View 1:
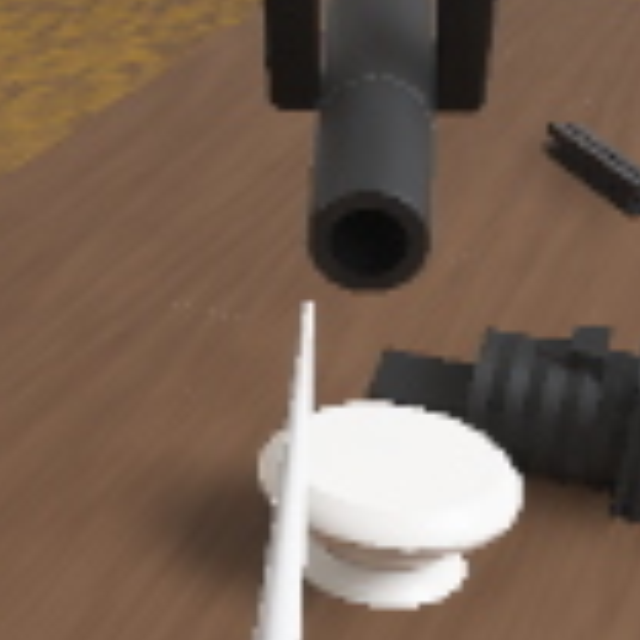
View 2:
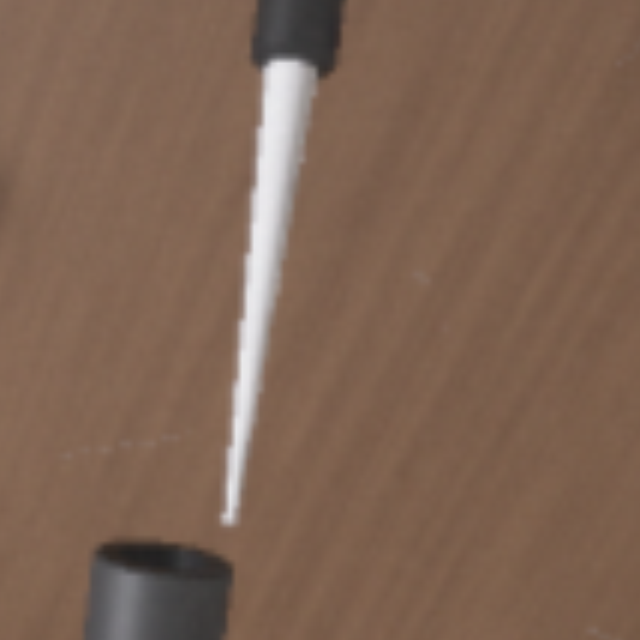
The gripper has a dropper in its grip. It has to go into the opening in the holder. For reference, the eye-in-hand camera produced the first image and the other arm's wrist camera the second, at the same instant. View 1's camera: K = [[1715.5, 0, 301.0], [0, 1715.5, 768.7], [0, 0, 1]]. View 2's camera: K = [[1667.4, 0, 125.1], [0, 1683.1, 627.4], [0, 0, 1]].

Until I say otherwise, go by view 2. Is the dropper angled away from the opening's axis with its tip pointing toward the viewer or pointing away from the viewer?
Toward
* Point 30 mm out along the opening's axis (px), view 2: (198, 267)
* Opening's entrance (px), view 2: (163, 557)
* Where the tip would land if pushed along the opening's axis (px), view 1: (310, 289)
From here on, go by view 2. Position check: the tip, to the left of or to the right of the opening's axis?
Right
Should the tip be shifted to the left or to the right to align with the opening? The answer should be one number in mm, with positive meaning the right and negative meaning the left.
-6.6
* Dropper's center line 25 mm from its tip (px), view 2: (261, 295)
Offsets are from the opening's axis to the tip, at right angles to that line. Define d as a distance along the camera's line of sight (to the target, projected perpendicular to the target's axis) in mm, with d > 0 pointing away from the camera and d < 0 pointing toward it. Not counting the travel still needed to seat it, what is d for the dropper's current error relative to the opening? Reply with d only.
7.3
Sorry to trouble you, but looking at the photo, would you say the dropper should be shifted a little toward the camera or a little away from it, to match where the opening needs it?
toward
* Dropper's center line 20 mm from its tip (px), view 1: (295, 446)
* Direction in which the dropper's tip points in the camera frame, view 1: [0.08, -0.94, 0.34]
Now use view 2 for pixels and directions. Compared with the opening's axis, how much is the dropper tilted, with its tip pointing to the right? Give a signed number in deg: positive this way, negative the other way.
-1
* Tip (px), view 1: (309, 304)
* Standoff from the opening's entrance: 3.1 mm
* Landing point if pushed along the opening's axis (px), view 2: (226, 549)
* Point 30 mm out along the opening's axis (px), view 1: (359, 407)
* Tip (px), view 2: (230, 521)
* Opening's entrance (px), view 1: (368, 243)
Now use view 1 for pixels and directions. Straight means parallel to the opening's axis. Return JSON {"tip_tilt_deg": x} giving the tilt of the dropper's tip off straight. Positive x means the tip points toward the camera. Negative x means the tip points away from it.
{"tip_tilt_deg": 18}
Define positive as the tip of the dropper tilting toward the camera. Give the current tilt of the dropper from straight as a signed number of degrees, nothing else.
18
